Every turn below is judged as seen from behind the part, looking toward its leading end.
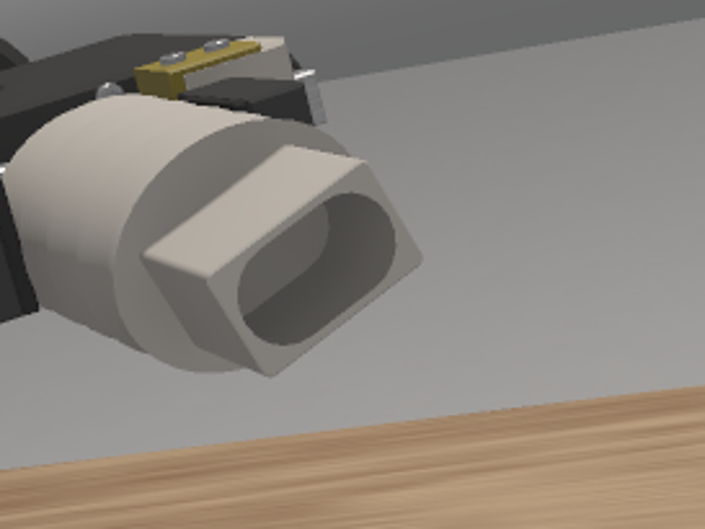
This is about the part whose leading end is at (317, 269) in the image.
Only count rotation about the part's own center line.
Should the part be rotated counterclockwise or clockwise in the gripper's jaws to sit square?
counterclockwise
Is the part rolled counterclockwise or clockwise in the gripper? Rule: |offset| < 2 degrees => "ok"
clockwise
